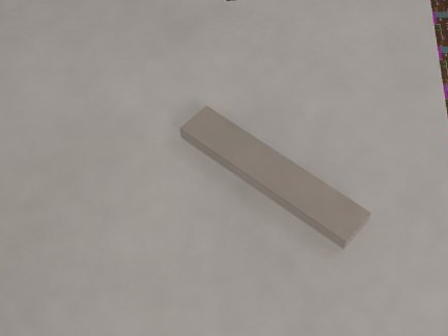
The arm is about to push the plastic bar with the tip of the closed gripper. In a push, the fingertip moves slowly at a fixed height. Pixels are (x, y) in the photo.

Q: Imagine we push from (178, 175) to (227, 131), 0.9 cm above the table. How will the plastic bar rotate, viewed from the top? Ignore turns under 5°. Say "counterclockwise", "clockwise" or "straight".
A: clockwise
